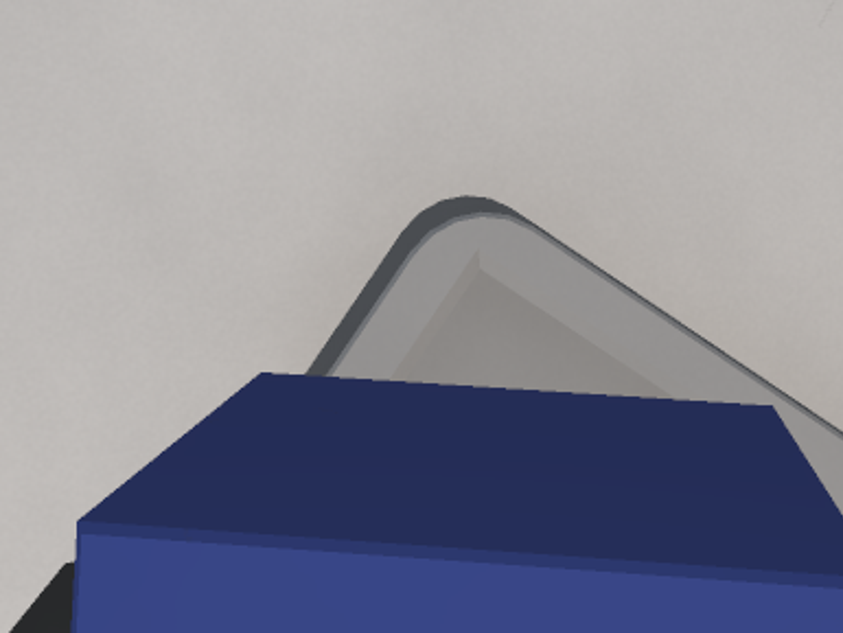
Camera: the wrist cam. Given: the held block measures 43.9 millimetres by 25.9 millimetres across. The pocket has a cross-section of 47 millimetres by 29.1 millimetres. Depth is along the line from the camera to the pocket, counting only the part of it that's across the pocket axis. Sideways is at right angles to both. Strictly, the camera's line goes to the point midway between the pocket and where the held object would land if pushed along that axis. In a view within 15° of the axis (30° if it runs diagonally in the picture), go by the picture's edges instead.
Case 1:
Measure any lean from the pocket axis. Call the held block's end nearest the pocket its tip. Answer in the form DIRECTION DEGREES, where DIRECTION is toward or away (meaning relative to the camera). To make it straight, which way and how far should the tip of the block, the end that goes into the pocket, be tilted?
toward 7
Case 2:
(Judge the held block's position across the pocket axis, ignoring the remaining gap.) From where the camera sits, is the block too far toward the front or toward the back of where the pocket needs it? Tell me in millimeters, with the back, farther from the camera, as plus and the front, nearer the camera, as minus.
-14.2 mm
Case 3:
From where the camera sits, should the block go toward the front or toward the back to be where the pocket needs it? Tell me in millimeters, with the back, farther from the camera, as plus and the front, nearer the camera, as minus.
+14.2 mm
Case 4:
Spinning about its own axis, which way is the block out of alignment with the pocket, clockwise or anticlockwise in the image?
It's out anticlockwise.
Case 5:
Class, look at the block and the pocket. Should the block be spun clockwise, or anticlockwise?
clockwise
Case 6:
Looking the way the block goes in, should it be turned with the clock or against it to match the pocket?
With it
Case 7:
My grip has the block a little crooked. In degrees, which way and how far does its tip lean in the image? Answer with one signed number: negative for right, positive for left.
-10°
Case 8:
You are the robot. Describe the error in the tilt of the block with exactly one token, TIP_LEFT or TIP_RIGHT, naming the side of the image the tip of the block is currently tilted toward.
TIP_RIGHT
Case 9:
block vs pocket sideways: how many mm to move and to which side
8.6 mm, right
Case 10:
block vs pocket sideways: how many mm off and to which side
8.6 mm, left
